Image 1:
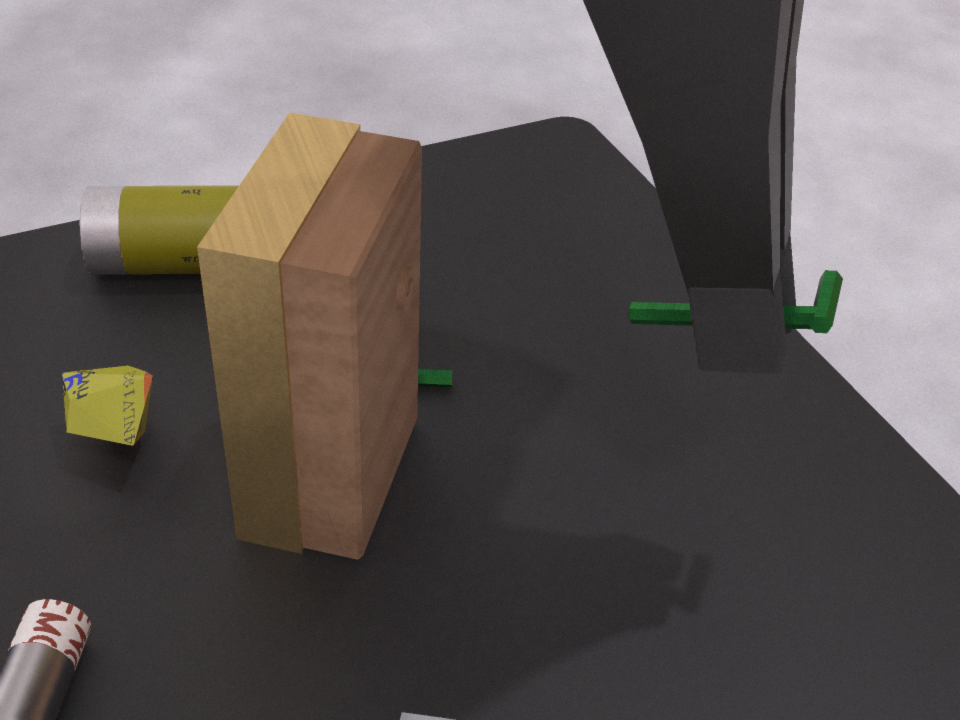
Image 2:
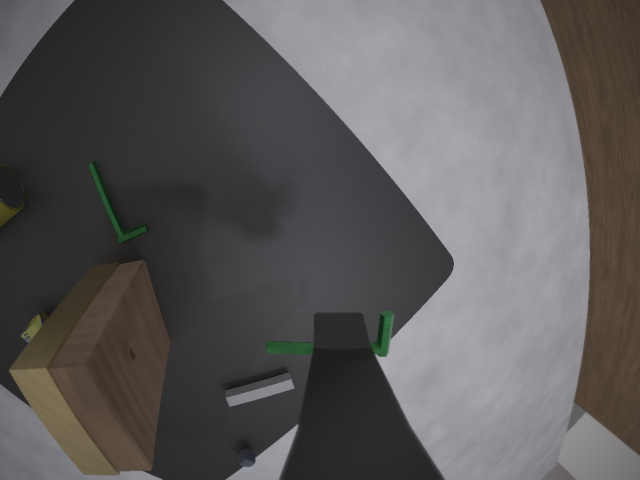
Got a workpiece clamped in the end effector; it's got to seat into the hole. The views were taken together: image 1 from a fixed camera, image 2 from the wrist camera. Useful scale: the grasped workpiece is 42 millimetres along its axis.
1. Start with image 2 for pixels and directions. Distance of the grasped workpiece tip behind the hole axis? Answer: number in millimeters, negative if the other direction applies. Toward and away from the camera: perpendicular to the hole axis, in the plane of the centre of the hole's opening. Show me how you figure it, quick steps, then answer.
Image 2: tip at [266, 346], hole at [132, 353]
Image 1: tip at [630, 313], hole at [409, 288]
Let g be the gap along the axis, d the offset away from image 2's camera, and s the offset downward in image 2
s ≈ 5.6 mm
In image 2 it looks 44.7 mm out along the axis: 0.93 g + 0.37 d - 0.01 s = 44.7
In image 1 it looks -3.6 mm across the axis (down is positive): 1.0 d + 0.09 s = -3.6
Solving: g = 49.8 mm, d = -4.1 mm
Answer: -4.1

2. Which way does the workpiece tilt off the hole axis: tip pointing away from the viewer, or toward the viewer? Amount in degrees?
Away, 10 degrees

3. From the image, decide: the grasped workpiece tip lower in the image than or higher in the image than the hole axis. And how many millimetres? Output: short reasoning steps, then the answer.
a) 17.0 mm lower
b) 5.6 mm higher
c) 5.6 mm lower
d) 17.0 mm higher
Tip at [266, 346], hole at [132, 353]
Gap along the axis ≈ 49.8 mm
Pushed straight in, it lands at [131, 368]
Its miss has a component of 15.6 px toward the bottom of the picture
Scale that way ≈ 2.77 px/mm
Offset = 15.6 / 2.77 = 5.6 mm
Answer: c

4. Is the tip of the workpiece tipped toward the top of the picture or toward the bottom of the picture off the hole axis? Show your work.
Tip at [266, 346]
30 mm back along its center line: [354, 348]
If it were straight, that would be at [348, 328]
The difference has a component of 20.4 px toward the bottom of the picture
At about 2.8 px/mm, that's 20.4 / 2.8 = 7.3 mm
Its rear end leans asin(7.3 / 30) = 14° that way, so its tip points toward the top of the picture
Answer: Up
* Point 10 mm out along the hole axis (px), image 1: [452, 296]
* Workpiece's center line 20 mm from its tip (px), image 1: [723, 315]
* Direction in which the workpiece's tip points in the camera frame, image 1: [-0.92, -0.04, 0.40]
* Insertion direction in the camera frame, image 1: [-0.97, -0.19, 0.14]
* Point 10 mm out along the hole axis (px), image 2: [157, 349]
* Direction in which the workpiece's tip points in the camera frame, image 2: [-1.00, -0.02, -0.01]
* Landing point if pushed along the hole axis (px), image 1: [407, 271]

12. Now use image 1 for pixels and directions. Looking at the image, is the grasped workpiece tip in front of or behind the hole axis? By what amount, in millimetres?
In front, 6.0 mm

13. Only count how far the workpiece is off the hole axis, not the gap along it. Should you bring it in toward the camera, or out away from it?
Out away from it

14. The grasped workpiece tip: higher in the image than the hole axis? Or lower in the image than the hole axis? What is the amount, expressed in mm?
Higher, 3.6 mm

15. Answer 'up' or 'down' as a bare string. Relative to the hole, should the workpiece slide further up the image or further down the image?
down
